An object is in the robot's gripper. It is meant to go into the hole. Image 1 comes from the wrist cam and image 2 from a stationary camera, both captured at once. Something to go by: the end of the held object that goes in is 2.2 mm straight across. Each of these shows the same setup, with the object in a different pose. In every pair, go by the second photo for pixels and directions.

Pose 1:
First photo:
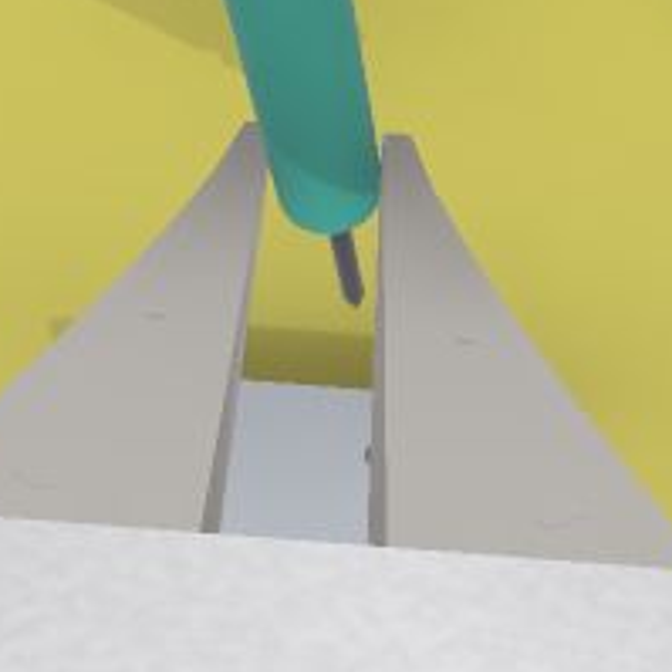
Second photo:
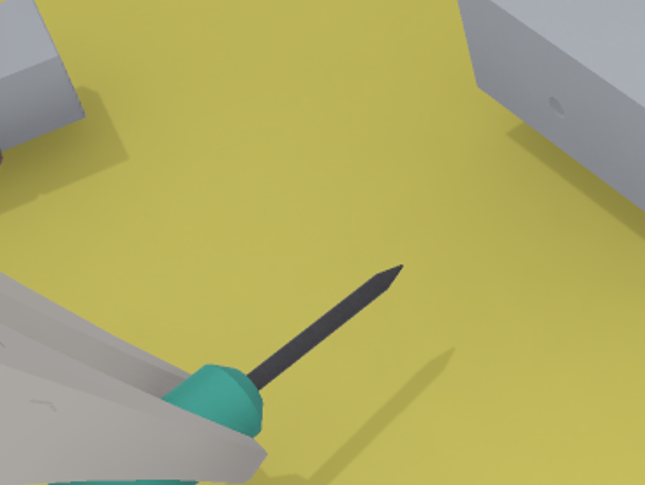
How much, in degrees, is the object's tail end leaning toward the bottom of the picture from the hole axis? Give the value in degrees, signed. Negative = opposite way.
+3.1
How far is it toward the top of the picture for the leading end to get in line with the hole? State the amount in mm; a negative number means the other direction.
+5.3
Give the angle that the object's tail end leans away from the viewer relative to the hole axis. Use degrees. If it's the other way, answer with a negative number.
-8.9
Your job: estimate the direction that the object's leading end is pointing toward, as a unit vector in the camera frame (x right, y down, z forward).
[0.64, -0.53, 0.56]

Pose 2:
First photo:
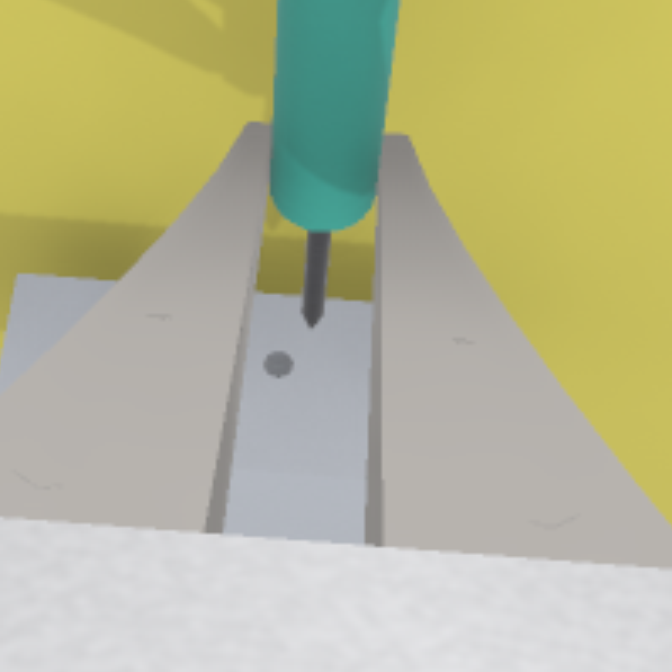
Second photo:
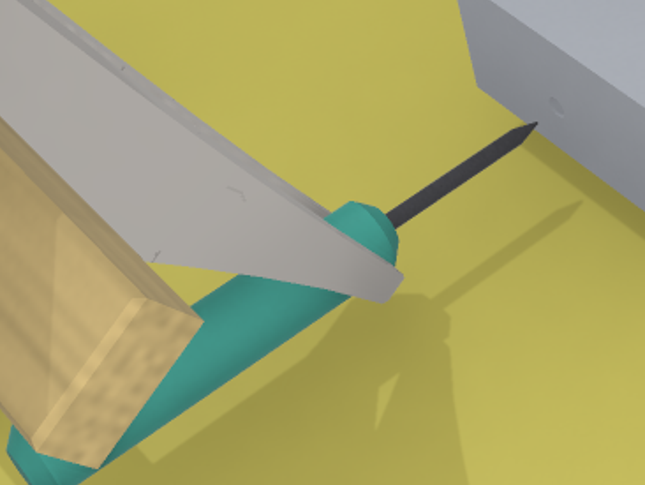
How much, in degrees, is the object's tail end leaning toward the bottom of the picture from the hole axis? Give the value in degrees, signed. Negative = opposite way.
0.0
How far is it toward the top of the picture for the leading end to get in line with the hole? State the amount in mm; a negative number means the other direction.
+0.3
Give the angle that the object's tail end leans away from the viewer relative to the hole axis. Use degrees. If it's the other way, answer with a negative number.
-0.3
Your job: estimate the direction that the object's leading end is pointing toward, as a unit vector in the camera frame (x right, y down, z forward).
[0.74, -0.52, 0.43]

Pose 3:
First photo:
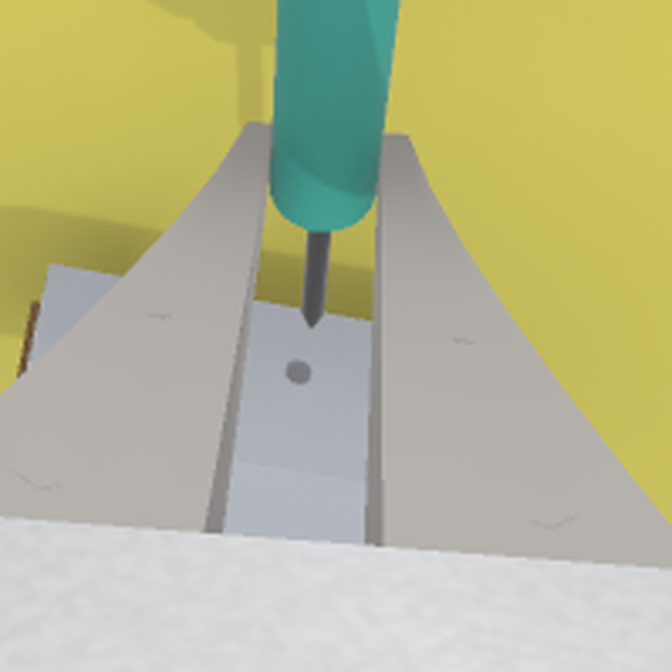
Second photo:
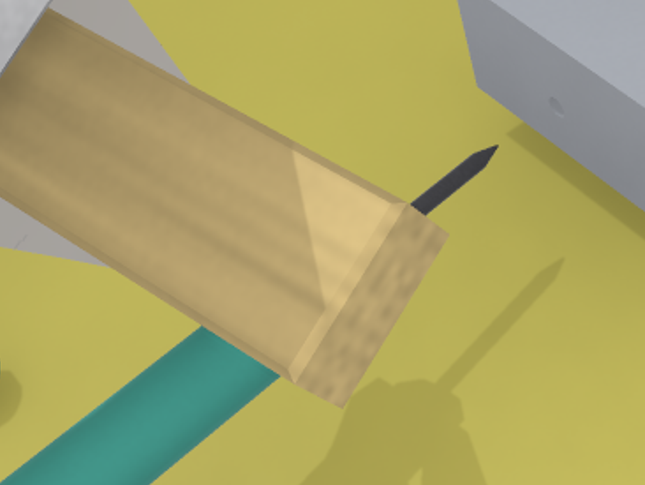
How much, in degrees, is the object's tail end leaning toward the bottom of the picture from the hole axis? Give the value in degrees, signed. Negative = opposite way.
+4.1
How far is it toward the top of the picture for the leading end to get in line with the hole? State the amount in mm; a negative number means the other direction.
-0.1
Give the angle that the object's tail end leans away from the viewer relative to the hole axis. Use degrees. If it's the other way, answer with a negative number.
-10.8
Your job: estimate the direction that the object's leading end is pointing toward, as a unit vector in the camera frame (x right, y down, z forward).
[0.61, -0.54, 0.58]

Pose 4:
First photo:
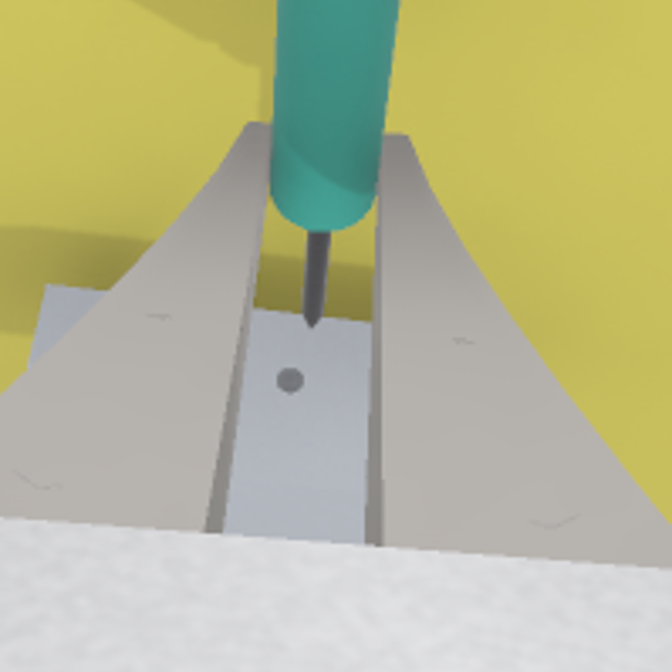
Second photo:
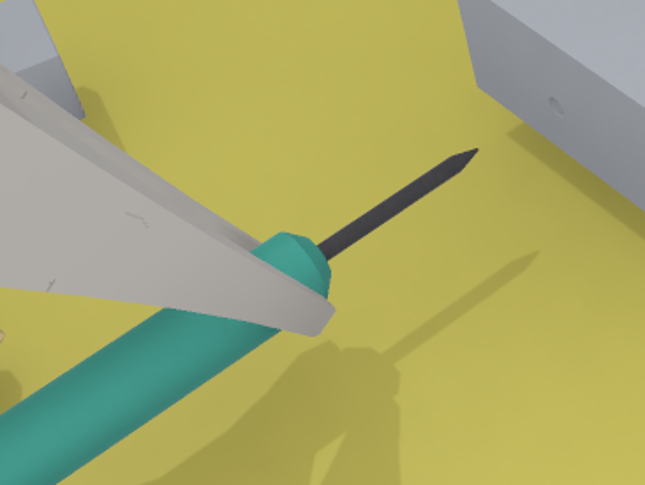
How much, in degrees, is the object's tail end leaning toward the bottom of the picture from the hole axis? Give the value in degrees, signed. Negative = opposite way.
0.0
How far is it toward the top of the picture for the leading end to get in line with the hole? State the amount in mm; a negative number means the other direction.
-1.1
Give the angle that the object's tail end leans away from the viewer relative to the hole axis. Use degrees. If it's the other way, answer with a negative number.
0.0
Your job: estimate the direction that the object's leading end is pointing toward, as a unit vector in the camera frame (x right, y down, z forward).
[0.74, -0.52, 0.42]

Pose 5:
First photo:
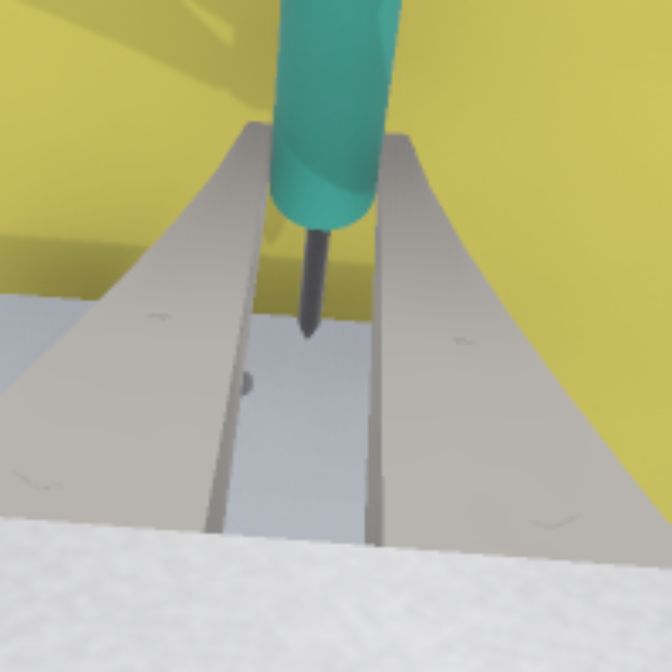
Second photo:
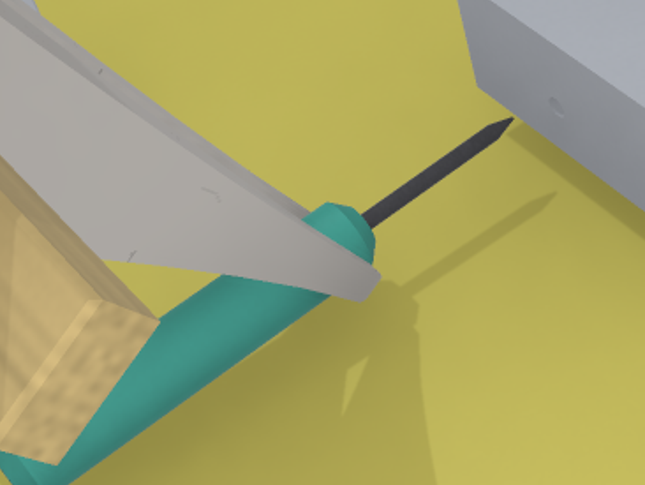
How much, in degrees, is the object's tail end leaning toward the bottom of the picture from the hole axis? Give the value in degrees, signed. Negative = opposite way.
+1.5
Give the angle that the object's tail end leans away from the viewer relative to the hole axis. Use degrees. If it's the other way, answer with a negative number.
+2.5
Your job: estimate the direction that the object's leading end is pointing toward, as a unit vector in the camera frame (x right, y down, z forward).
[0.74, -0.55, 0.38]

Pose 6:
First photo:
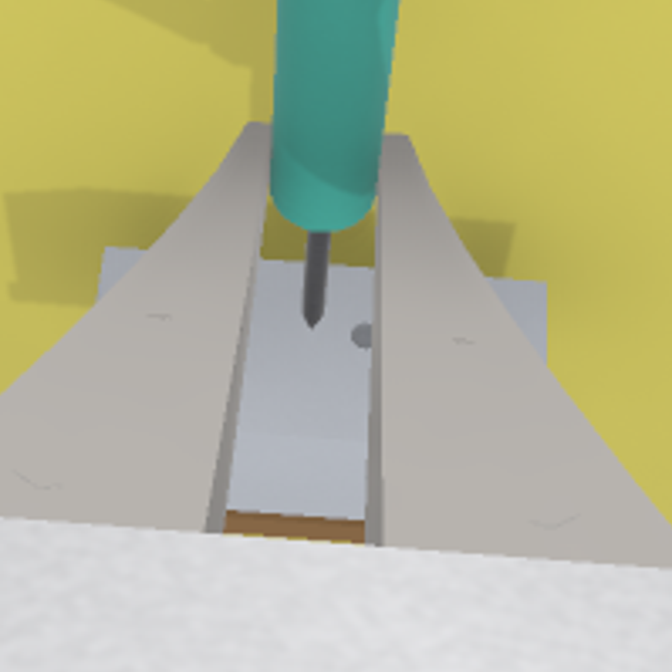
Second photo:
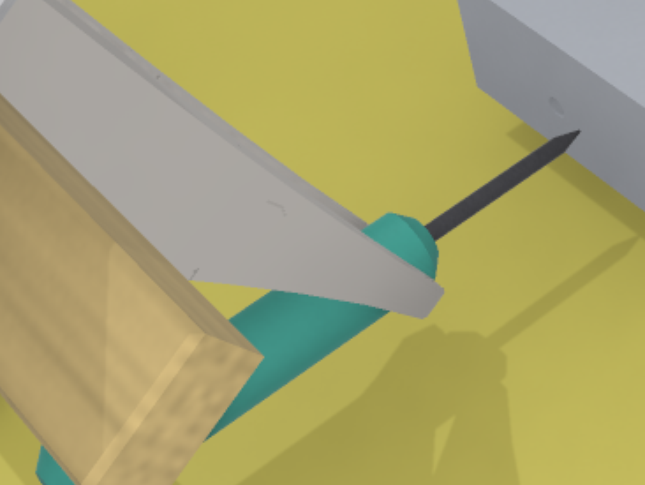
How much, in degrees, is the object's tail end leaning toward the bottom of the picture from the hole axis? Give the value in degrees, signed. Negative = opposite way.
+0.1
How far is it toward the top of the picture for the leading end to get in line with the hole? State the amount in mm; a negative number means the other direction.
+4.0
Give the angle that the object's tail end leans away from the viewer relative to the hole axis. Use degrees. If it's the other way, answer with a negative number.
0.0
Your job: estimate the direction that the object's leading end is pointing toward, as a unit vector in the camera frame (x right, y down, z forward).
[0.74, -0.52, 0.42]
